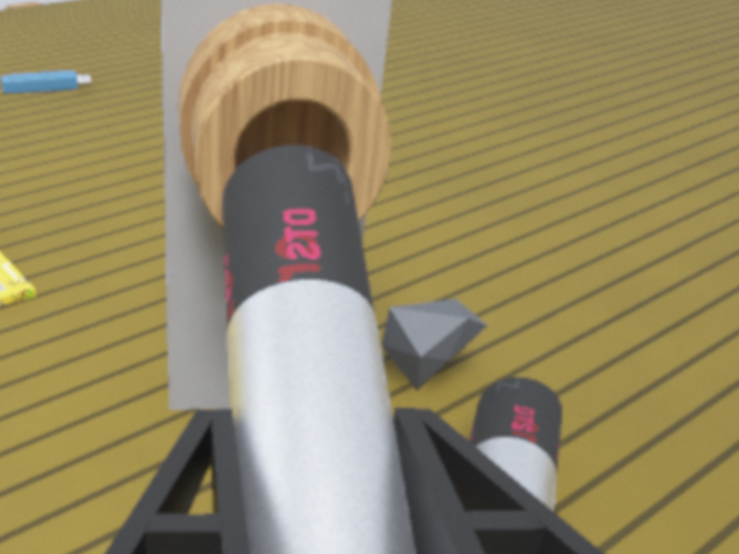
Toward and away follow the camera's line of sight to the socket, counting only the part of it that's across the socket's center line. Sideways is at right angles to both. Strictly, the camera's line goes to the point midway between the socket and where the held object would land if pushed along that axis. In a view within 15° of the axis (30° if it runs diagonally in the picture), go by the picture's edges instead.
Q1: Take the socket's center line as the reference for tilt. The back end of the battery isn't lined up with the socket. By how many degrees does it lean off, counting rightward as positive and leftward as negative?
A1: -8.7°
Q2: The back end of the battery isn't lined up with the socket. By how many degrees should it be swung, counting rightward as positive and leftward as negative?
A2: +8.7°
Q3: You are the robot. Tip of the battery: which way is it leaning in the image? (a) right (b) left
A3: a
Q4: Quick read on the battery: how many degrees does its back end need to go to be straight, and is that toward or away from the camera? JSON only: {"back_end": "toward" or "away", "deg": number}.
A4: {"back_end": "toward", "deg": 17.1}
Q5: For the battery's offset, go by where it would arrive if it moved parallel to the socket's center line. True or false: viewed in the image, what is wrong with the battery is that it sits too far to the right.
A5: False
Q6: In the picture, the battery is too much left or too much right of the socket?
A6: Too much left
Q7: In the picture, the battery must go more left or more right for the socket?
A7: More right
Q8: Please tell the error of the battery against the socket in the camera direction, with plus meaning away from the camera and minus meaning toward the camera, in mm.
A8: -6.2 mm
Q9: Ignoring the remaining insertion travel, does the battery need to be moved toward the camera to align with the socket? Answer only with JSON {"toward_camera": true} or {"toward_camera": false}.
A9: {"toward_camera": false}
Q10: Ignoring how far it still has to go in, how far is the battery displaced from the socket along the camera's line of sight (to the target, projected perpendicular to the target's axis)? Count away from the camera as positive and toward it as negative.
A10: -6.2 mm
